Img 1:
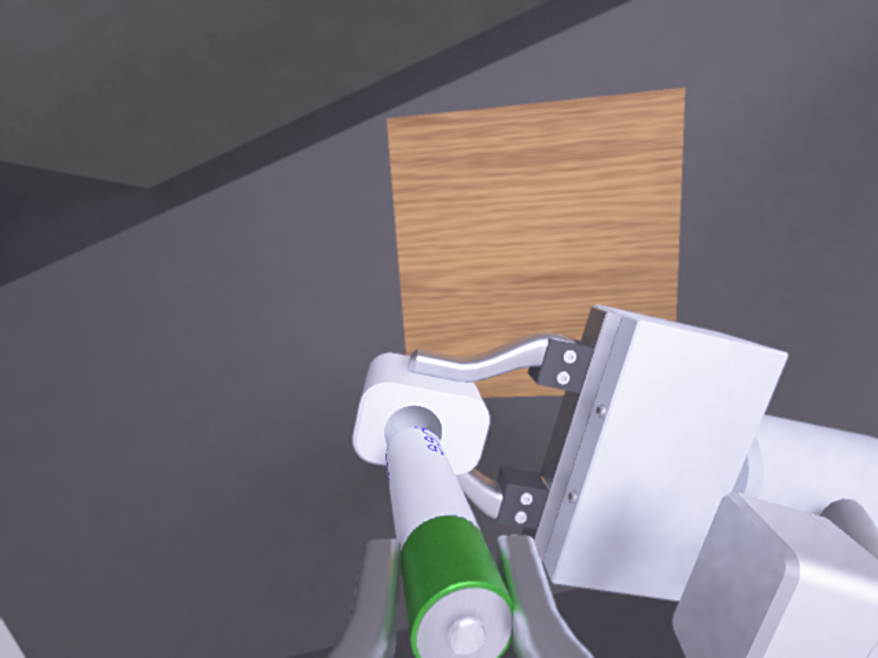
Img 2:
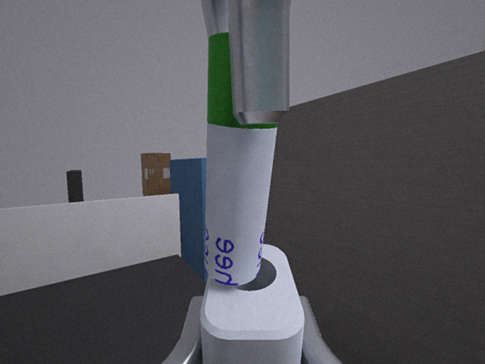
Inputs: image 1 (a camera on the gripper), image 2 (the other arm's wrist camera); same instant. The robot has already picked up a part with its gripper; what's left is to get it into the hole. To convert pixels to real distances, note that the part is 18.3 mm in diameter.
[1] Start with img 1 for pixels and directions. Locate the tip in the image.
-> (414, 453)
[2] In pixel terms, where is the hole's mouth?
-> (413, 432)
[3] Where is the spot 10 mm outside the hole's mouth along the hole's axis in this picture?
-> (414, 448)
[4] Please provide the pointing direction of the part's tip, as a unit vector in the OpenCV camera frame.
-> [-0.19, -0.17, 0.97]
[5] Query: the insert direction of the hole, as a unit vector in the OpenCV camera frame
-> [-0.09, -0.22, 0.97]
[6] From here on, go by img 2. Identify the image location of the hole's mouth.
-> (248, 270)
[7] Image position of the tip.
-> (232, 265)
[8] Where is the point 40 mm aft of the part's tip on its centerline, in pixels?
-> (240, 147)
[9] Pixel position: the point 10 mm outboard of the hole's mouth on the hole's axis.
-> (248, 245)
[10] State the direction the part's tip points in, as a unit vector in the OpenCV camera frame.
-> [-0.07, 0.93, 0.35]
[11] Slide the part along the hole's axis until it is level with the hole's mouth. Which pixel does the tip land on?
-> (232, 273)
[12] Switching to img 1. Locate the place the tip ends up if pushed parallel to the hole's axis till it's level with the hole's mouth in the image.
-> (413, 448)
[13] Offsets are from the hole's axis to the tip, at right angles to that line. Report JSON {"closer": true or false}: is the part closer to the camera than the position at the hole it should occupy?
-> {"closer": false}
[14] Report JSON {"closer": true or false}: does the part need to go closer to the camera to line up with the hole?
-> {"closer": true}
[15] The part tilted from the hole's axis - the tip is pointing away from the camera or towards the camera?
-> away
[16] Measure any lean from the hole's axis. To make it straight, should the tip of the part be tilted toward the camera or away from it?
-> The tip should be tilted 3° toward the camera.
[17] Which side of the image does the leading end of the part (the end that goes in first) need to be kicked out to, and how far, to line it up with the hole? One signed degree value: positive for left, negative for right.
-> -6°
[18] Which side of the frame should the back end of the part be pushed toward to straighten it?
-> Left
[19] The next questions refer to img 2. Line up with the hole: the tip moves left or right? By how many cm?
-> right, 0.6 cm
